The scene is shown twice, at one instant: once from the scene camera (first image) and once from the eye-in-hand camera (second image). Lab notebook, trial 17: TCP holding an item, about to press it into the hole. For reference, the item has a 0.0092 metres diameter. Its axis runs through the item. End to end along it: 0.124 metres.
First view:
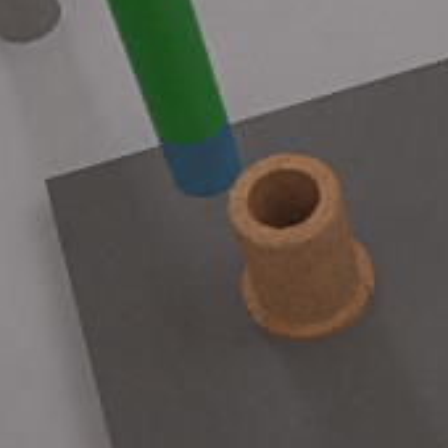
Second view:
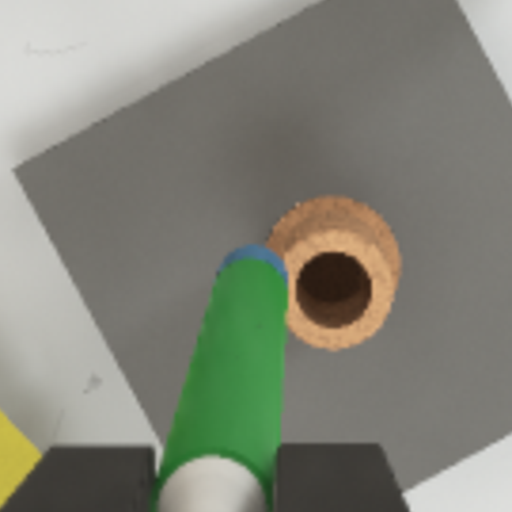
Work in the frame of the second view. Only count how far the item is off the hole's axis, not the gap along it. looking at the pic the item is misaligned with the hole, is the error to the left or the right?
to the left

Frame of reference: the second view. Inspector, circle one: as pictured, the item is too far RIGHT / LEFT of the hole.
Left

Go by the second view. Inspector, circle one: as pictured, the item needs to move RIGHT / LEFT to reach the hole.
Right

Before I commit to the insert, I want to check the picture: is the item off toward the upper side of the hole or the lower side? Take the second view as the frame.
It's off toward the upper side in the picture.

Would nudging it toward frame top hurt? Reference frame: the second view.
Yes

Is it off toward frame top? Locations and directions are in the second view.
Yes
